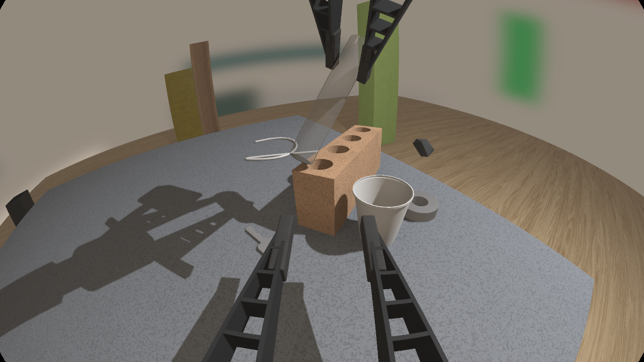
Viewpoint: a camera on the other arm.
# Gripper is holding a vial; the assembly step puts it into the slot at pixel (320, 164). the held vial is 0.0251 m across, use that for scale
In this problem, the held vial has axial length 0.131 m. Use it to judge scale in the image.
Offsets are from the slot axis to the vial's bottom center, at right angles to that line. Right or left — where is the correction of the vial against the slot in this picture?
Right
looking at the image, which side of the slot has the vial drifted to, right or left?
left
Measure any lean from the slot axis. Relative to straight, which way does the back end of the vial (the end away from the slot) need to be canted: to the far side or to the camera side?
Camera side
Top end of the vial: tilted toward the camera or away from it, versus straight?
Away
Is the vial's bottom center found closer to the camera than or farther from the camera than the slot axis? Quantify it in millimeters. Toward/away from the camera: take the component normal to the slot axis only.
Can't tell exactly from this view: probably between 7.0 mm closer and 4.0 mm farther. A closer look or another angle would help.
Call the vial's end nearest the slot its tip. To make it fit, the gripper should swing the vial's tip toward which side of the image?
Right
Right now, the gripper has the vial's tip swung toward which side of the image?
Left
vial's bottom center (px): (300, 158)
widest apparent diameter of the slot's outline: 26 px
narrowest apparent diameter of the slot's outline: 11 px
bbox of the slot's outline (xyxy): [307, 158, 333, 169]
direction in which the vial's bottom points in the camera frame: [-0.45, 0.85, 0.26]
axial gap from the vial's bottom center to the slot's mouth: 9.3 mm
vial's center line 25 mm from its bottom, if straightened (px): (298, 134)
